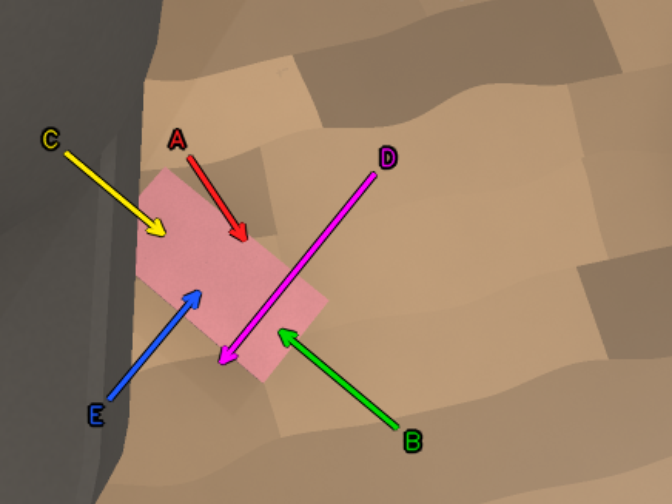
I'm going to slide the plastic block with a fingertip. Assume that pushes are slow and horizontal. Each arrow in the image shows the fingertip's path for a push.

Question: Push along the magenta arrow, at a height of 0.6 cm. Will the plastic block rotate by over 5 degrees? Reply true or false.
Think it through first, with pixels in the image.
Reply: The push goes from (373, 174) to (222, 361).
In the image, it goes mostly down.
The center of mass is at (211, 275).
The push's line passes right of the center of mass.
Pushing down, right of the center of mass, turns it clockwise.
Answer: true
